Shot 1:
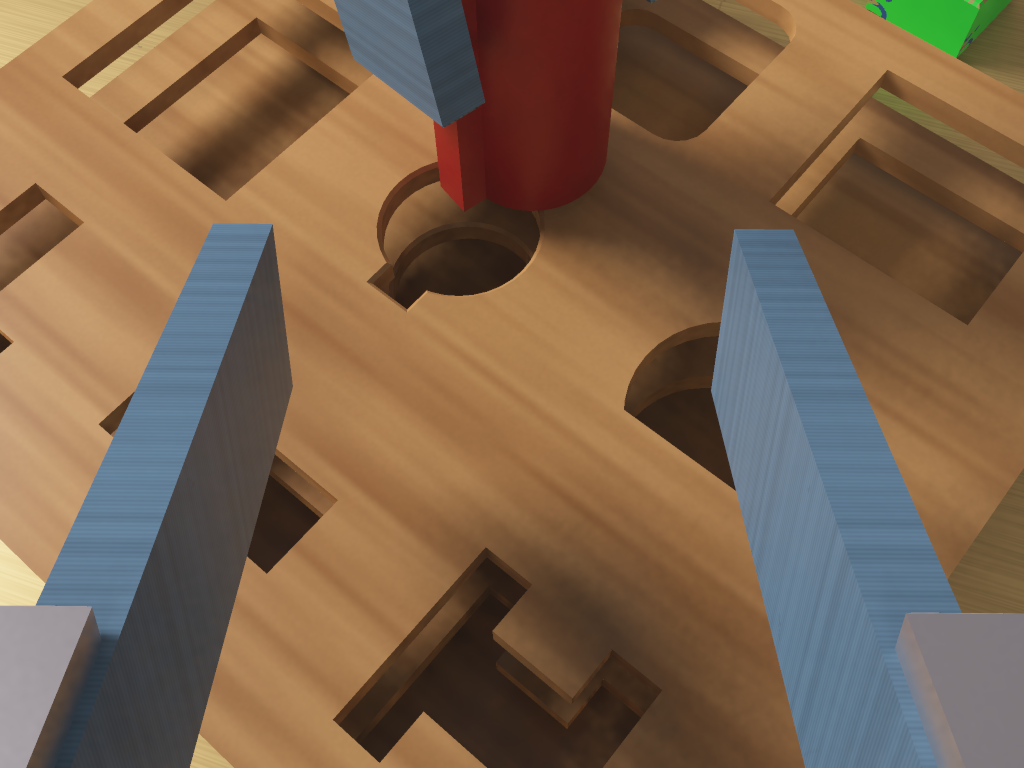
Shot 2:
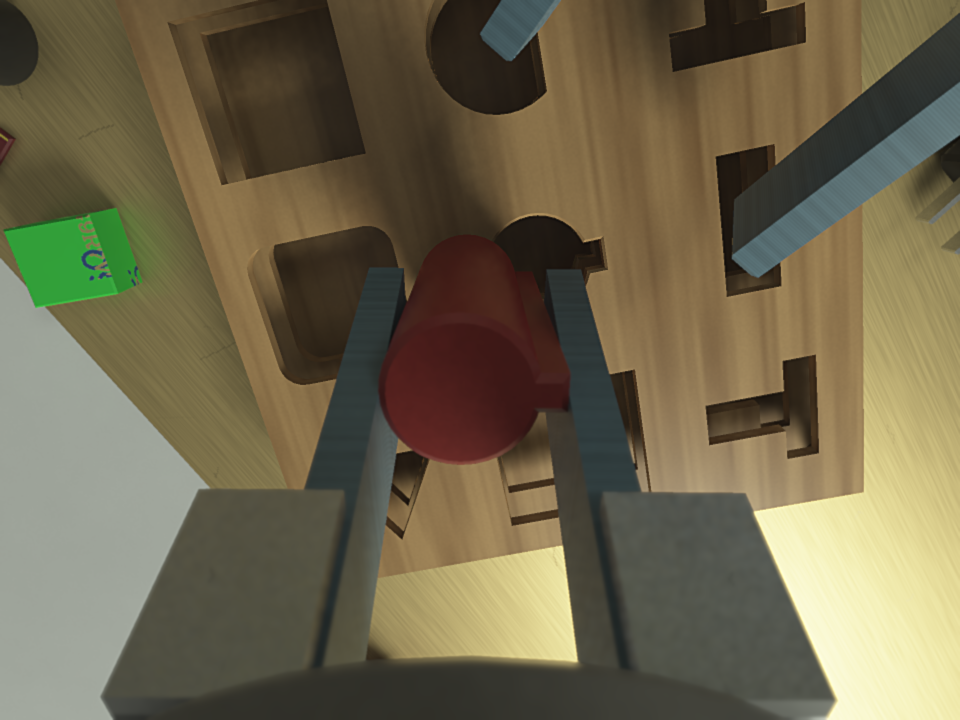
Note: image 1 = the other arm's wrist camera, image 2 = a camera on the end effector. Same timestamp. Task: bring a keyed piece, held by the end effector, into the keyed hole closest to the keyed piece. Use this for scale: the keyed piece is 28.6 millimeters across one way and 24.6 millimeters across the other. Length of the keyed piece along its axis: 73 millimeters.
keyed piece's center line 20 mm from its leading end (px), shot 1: [532, 68]
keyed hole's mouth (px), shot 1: [460, 225]
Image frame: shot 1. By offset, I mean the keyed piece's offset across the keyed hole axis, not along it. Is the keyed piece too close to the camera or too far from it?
Too far
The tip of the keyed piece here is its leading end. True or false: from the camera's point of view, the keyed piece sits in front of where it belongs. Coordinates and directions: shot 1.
False
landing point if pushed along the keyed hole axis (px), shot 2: [467, 282]
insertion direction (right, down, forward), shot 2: [0.00, -0.34, 0.94]
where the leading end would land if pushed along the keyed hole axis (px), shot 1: [532, 154]
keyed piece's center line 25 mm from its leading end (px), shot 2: [465, 308]
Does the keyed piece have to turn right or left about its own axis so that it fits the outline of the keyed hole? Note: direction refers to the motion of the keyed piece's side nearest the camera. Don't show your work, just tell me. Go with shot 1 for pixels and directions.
right
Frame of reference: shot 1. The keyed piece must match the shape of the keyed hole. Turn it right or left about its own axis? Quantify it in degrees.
12° right
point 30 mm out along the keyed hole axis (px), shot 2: [550, 296]
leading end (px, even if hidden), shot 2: [467, 282]
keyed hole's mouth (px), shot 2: [537, 267]
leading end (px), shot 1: [532, 154]
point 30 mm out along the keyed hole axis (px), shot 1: [448, 97]
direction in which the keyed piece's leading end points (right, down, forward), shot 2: [0.00, -0.34, 0.94]
